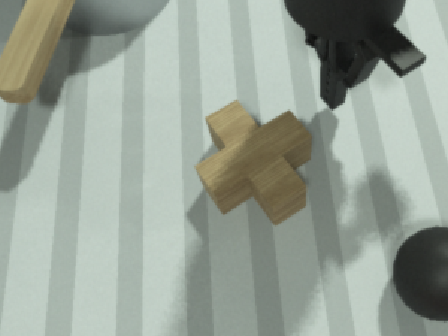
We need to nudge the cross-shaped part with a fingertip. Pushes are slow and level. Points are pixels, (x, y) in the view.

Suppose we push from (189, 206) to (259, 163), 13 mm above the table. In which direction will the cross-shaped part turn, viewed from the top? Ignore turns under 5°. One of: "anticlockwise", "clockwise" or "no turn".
no turn

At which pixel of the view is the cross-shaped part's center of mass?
(256, 162)

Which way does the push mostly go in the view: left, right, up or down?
right
